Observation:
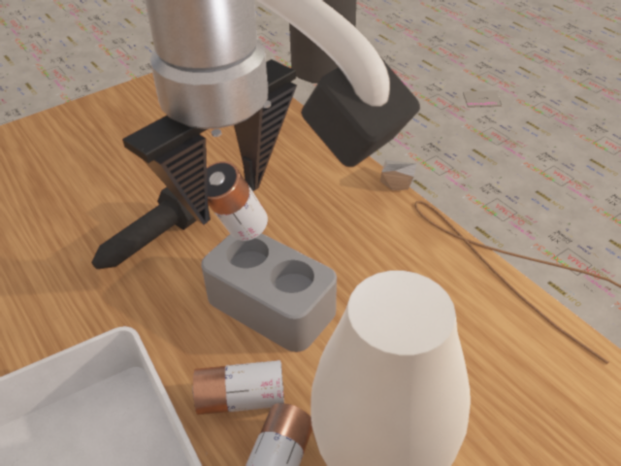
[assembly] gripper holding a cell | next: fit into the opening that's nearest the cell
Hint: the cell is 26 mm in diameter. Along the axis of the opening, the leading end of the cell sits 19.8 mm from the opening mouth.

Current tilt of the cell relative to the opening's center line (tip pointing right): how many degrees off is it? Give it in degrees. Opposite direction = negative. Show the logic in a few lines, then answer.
Tip at (248, 223)
50 mm back along its center line: (217, 179)
If it were straight, that would be at (241, 160)
The difference has a component of 25.6 px left
At about 1.75 px/mm, that's 25.6 / 1.75 = 14.6 mm
Its top leans asin(14.6 / 50) = 17° that way, so its tip points right
Answer: 17
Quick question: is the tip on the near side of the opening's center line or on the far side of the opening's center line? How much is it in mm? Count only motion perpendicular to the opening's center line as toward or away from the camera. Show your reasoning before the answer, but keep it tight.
Tip at (248, 223), opening at (247, 252)
Gap along the axis ≈ 19.8 mm
Pushed straight in, it lands at (250, 244)
Its miss has a component of 7.3 px to the far side
Scale that way ≈ 1.09 px/mm
Offset = 7.3 / 1.09 = 6.7 mm
Answer: far side, 6.7 mm
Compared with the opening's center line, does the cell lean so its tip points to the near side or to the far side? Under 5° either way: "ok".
far side
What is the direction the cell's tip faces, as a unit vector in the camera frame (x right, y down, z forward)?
[0.27, 0.48, 0.83]
